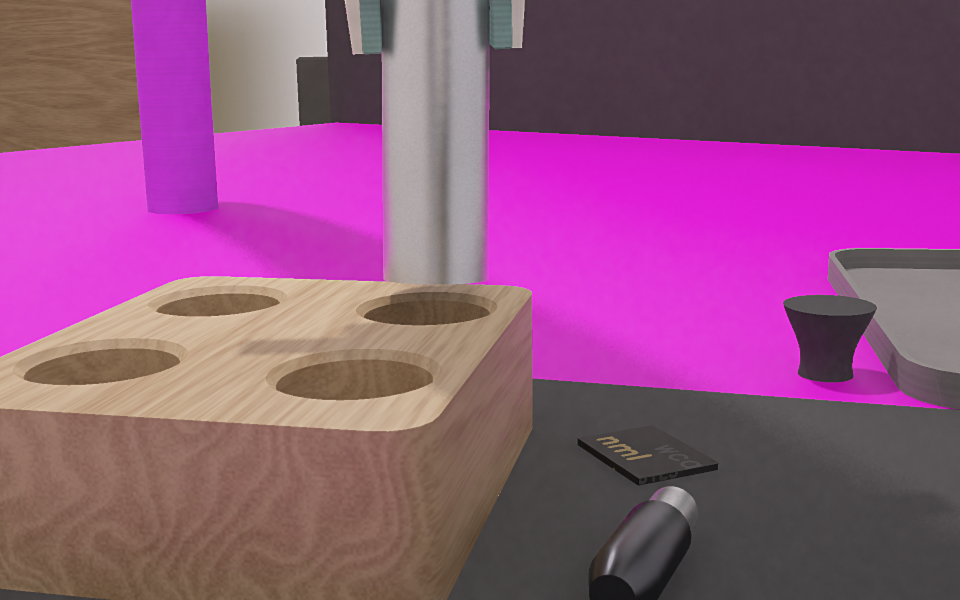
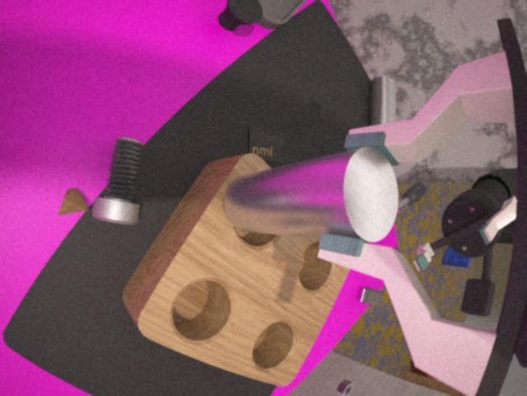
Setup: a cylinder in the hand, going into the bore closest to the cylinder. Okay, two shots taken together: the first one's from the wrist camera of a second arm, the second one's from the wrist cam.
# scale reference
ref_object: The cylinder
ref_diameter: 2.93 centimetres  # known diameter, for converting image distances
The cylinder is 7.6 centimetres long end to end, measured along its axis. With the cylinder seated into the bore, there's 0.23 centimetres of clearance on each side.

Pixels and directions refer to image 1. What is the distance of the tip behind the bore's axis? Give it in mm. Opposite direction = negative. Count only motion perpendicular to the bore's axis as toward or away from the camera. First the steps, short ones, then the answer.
Image 1: tip at (436, 278), bore at (426, 307)
Image 2: tip at (250, 203), bore at (262, 216)
Let g be the gap along the axis, d the offset away from image 1's camera, and s the offset to the right in image 1
s ≈ 2.7 mm
In image 1 it looks 8.0 mm out along the axis: 0.97 g + 0.23 d = 8.0
In image 2 it looks -6.7 mm out along the axis: 0.61 g - 0.77 d + 0.21 s = -6.7
Solving: g = 5.1 mm, d = 13.4 mm
So: 13.4
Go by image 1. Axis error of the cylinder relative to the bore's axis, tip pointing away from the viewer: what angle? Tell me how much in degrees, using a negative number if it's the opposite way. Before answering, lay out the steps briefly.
If it were straight, the cylinder would be seen about 78° from end-on
It's seen about 84° from end-on
Its rear end leans 84 - 78 = 6° away from the viewer, so its tip points toward the viewer
So: -6
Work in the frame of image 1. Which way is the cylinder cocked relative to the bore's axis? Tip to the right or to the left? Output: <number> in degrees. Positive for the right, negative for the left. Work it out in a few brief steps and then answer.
Tip at (436, 278)
50 mm back along its center line: (435, 96)
If it were straight, that would be at (431, 96)
The difference has a component of 4.6 px to the right
At about 3.7 px/mm, that's 4.6 / 3.7 = 1.2 mm
Its rear end leans asin(1.2 / 50) = 1° that way, so its tip points to the left
So: -1
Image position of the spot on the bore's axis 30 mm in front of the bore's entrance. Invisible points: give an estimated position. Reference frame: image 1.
(423, 196)
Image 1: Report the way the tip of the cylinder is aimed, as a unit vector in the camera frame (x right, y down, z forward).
[0.00, 0.99, 0.13]
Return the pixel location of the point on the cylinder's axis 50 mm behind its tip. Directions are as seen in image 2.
(318, 198)
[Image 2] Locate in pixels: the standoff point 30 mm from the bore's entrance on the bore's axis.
(300, 220)
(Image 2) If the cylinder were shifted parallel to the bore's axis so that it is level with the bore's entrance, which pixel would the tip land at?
(244, 202)
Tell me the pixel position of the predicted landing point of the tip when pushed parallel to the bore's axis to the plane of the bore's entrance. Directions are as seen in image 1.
(436, 296)
